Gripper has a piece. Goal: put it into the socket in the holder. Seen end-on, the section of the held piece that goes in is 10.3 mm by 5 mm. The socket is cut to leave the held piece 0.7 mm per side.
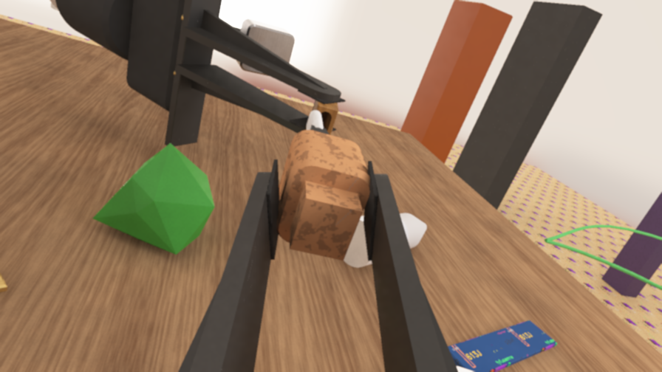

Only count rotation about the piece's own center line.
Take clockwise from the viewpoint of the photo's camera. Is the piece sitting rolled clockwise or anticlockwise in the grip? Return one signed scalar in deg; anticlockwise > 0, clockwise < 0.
-16
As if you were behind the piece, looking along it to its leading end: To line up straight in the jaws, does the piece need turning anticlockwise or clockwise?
Anticlockwise
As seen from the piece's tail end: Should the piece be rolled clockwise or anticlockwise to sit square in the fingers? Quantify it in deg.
Anticlockwise, 16°
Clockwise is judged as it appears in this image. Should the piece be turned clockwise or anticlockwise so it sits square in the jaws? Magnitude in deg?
Anticlockwise, 16°
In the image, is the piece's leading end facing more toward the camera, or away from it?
Away
